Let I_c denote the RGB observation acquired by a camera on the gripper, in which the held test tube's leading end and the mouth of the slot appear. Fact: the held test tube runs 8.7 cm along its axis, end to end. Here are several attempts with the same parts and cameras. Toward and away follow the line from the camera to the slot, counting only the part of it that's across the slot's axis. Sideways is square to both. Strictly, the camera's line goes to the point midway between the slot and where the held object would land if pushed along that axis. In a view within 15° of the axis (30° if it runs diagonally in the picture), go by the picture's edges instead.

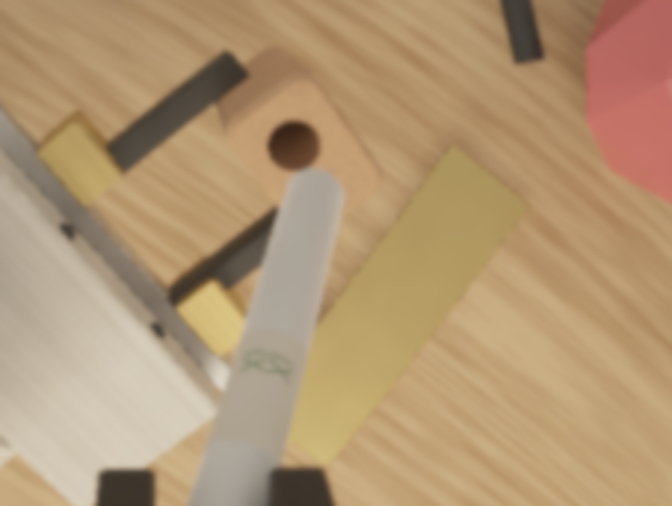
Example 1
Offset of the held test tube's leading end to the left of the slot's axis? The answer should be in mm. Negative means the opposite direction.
0.8
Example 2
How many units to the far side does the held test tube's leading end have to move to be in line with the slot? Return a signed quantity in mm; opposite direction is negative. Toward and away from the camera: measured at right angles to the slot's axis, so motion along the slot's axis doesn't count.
-1.2
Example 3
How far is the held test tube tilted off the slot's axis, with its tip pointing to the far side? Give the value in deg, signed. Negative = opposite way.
-8.4
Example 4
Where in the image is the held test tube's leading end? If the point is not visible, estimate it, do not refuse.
x=316, y=189
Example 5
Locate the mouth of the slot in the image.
x=294, y=146
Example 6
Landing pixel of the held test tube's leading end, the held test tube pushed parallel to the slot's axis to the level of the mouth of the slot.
x=293, y=152
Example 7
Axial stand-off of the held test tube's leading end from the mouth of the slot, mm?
28.8 mm

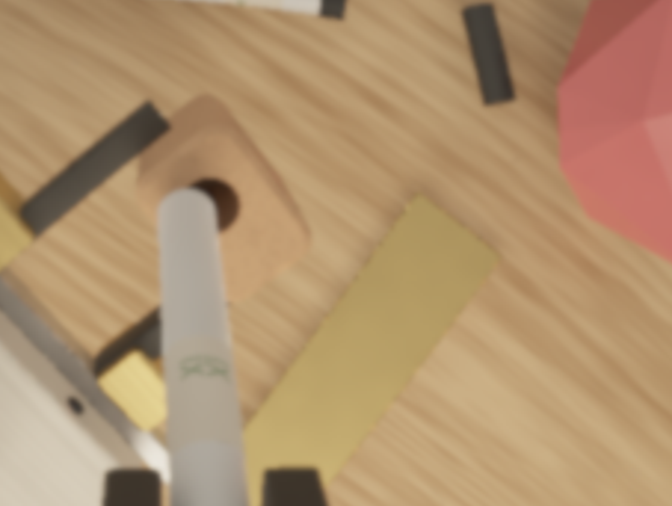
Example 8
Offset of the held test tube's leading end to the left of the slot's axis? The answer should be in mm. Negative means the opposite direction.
4.8
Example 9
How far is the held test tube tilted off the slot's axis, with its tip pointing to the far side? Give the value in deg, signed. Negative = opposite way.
-17.6
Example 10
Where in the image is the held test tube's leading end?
x=186, y=210
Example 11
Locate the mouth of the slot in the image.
x=210, y=206
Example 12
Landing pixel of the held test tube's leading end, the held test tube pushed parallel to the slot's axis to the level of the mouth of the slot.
x=185, y=206
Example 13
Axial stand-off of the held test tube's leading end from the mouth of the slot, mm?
3.0 mm

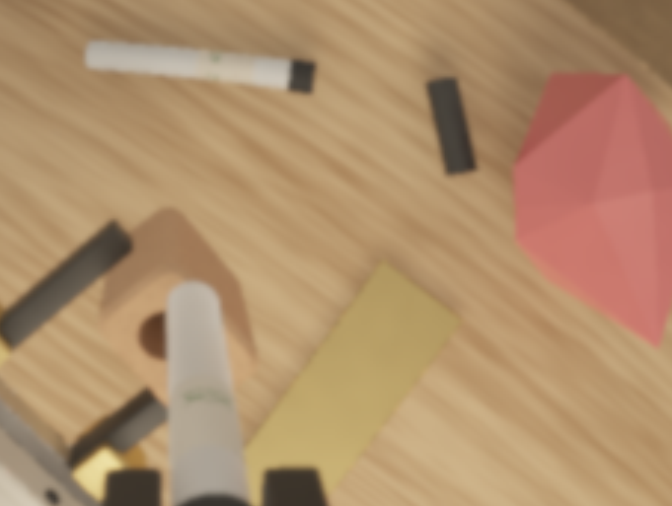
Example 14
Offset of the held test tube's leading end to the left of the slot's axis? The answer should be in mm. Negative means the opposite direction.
-6.2
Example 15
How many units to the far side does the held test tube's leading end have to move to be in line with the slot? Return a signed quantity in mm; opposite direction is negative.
10.3
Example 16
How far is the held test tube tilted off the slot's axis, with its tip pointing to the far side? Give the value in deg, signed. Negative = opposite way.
0.0
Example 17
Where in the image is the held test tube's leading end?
x=192, y=304
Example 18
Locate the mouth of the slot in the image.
x=164, y=336
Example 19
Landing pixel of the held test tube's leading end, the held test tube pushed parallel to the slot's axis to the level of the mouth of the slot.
x=190, y=290
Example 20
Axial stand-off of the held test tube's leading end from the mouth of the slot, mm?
8.0 mm

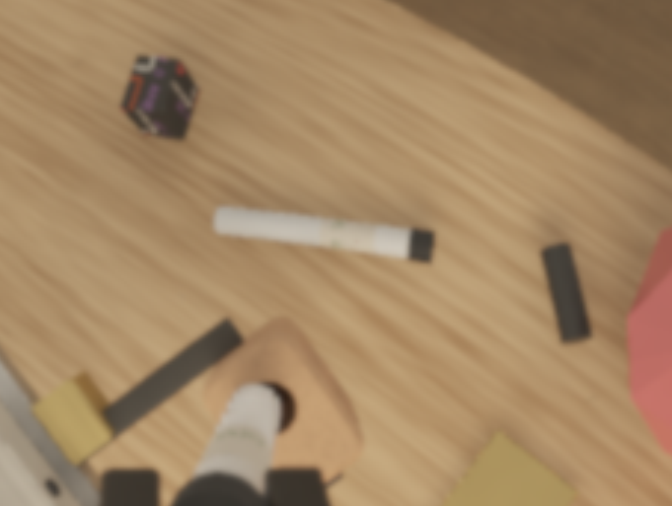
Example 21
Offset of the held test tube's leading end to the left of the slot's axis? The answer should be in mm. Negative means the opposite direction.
3.1
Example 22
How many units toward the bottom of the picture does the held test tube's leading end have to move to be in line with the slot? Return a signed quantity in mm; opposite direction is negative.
0.0
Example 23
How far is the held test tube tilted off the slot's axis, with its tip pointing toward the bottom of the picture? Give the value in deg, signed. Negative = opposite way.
0.0
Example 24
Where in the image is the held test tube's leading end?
x=254, y=408
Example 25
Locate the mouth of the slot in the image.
x=269, y=409
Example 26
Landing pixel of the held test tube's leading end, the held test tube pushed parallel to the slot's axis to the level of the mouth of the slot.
x=254, y=408
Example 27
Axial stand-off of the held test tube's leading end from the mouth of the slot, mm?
Unclear from nearly end-on: about 0 to 8 mm. A side view would settle it.

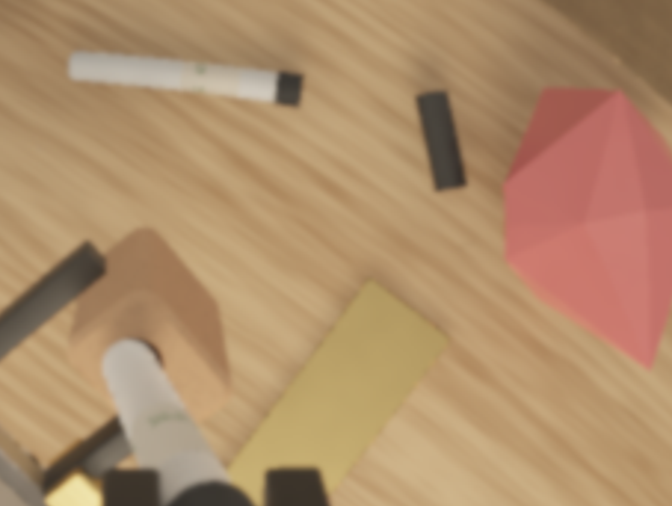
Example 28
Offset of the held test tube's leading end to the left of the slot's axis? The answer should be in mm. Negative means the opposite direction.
1.6
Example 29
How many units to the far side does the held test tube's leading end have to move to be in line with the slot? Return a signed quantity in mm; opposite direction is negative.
0.9
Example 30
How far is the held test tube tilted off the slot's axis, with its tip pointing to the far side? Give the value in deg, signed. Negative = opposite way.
10.7
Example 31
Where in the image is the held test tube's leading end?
x=127, y=364
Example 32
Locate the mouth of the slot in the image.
x=135, y=364
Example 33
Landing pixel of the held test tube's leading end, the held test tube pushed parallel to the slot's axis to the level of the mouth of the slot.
x=128, y=359
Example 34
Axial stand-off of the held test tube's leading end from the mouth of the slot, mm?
2.2 mm

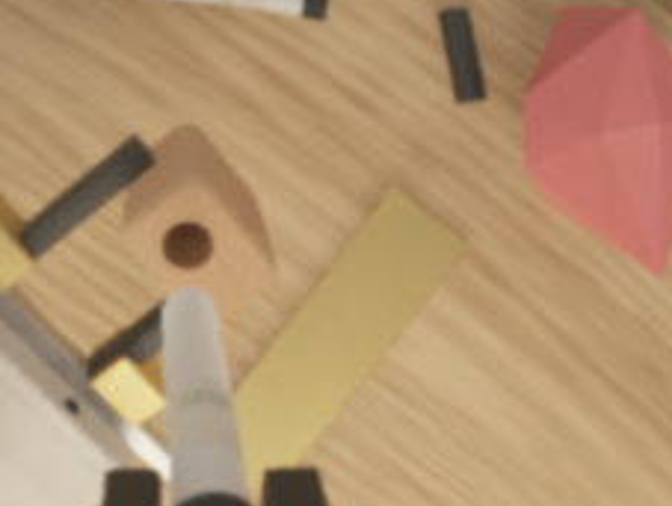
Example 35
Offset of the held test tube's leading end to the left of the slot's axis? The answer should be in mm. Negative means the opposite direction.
0.7
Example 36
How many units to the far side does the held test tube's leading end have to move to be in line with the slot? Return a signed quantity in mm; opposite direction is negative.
-5.7
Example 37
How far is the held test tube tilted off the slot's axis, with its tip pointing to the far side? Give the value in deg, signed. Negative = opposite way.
5.4
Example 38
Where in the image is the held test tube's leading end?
x=189, y=310
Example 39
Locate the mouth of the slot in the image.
x=187, y=245
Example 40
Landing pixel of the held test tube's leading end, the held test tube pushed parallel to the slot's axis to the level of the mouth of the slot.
x=186, y=269
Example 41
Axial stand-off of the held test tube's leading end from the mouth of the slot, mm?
20.9 mm

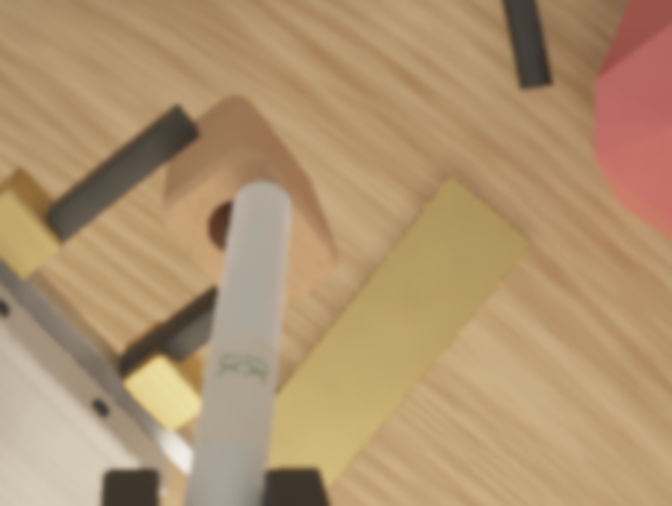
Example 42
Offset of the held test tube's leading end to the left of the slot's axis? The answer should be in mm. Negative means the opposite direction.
-5.7
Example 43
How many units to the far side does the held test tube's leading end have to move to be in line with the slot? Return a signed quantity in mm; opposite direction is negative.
4.8
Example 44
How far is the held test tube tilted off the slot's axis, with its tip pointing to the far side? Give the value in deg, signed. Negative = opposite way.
-13.0
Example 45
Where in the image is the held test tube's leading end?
x=263, y=203
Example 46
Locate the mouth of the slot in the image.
x=237, y=227
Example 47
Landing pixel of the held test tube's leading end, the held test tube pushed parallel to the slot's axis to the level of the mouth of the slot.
x=262, y=200
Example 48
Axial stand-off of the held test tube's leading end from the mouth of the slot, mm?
1.5 mm
